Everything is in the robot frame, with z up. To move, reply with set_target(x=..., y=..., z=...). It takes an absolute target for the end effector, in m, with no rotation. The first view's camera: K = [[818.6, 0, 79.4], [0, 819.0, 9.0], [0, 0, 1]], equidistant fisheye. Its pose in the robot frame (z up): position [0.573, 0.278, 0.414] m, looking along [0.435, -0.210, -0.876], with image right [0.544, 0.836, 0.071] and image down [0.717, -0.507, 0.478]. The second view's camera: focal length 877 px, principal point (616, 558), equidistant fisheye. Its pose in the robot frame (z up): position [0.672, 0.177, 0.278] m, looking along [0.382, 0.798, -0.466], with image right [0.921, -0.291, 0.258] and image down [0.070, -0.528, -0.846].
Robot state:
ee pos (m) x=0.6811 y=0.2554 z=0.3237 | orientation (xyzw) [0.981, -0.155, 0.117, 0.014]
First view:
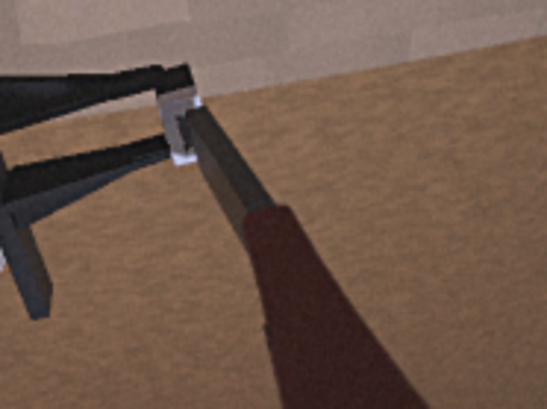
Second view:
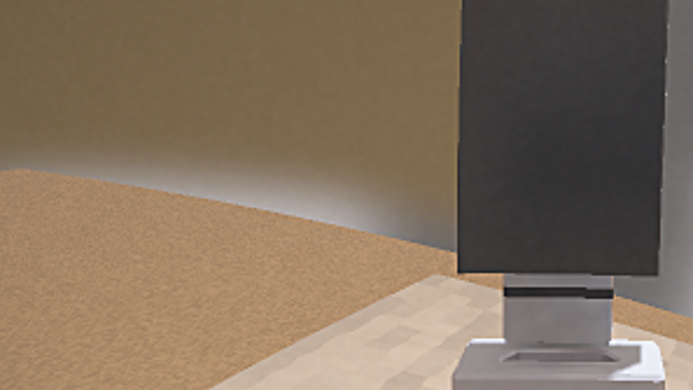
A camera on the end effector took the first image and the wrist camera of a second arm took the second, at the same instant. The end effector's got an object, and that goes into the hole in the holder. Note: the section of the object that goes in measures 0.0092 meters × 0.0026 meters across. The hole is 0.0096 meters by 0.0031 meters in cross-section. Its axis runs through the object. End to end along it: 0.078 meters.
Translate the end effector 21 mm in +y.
set_target(x=0.6811, y=0.2764, z=0.3237)

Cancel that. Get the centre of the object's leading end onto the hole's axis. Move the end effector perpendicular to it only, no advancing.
set_target(x=0.6807, y=0.2529, z=0.3237)
